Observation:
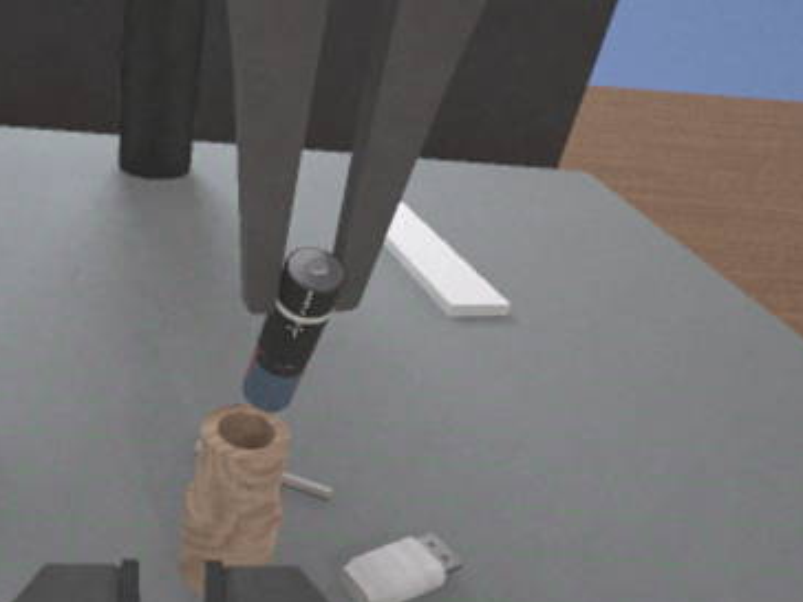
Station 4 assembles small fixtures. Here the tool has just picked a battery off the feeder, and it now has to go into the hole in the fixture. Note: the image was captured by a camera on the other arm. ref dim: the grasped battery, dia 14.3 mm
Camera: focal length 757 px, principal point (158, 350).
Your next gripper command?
Tilt the battery's tail end 7° left and 19° farther from the camera, pivoting on its leading end. Move the battery 3.9 mm left and 6.6 mm closer to the camera. Then guide it straight in.

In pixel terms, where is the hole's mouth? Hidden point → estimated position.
(246, 430)

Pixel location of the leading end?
(267, 391)

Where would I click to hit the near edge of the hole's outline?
(242, 448)

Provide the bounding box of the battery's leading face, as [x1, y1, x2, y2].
[241, 370, 292, 413]

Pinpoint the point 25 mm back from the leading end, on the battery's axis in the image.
(289, 336)

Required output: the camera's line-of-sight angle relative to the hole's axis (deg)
52

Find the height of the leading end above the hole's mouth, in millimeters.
9.7

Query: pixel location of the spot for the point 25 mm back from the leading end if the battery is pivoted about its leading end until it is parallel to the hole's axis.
(280, 313)

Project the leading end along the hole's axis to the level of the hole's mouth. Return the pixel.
(262, 419)

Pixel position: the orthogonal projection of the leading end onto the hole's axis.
(250, 402)
